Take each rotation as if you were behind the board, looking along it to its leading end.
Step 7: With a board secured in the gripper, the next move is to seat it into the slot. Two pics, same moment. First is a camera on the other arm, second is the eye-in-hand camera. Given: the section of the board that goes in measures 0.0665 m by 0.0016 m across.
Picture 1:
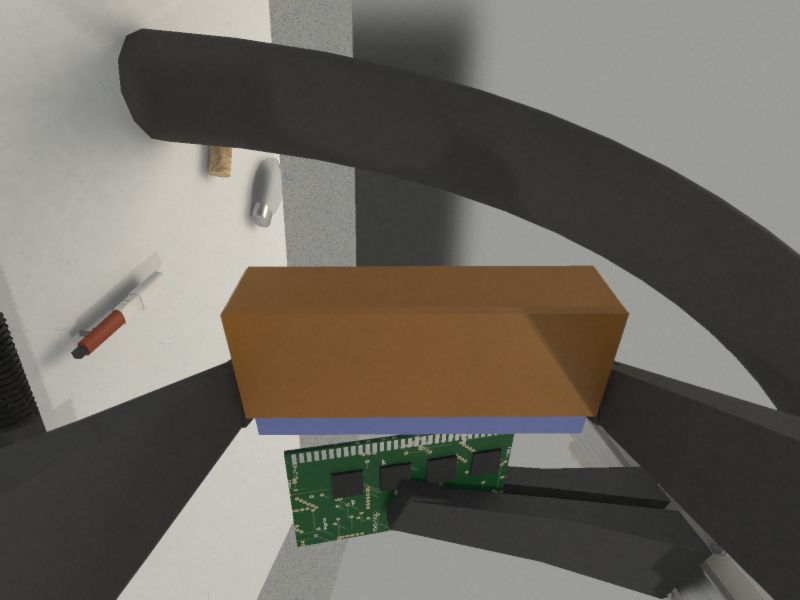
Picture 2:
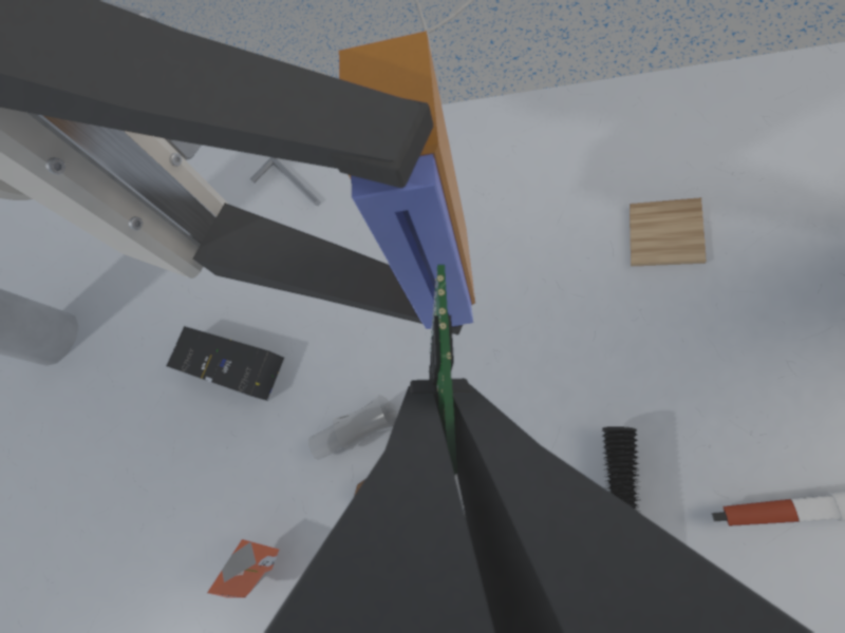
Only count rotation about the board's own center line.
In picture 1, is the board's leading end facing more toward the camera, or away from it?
Toward

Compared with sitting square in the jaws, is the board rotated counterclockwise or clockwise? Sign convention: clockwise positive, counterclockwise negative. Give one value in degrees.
0
